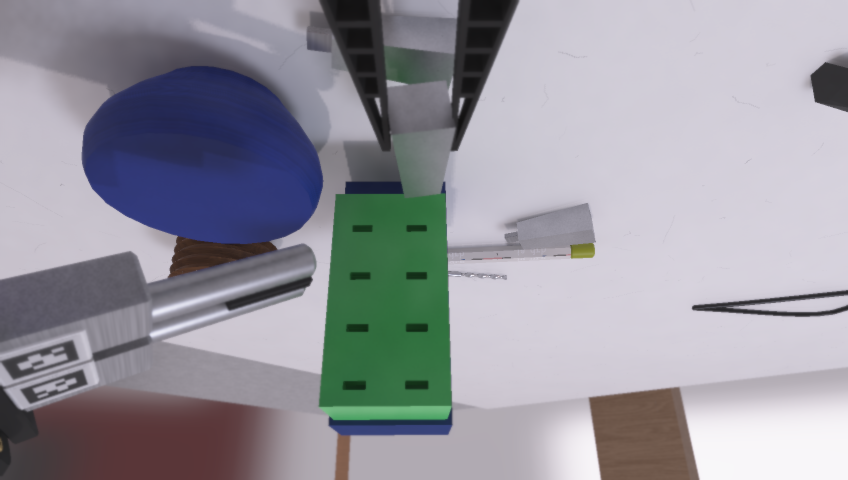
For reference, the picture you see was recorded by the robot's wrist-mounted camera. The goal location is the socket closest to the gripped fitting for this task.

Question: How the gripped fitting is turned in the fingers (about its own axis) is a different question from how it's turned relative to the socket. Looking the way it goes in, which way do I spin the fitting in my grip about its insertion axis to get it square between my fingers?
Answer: Clockwise

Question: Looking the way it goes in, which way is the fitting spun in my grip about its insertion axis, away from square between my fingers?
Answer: Counterclockwise

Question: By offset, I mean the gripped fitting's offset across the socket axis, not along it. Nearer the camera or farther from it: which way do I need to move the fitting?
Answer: Nearer the camera.

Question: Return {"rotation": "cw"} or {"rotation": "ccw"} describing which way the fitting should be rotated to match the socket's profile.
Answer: {"rotation": "cw"}

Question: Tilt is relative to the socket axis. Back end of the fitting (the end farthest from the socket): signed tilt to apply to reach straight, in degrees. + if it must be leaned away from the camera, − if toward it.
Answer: 2.2°

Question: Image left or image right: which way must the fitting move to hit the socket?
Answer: Image left

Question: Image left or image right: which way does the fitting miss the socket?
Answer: Image right

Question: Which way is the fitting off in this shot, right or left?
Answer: It's off to the right.
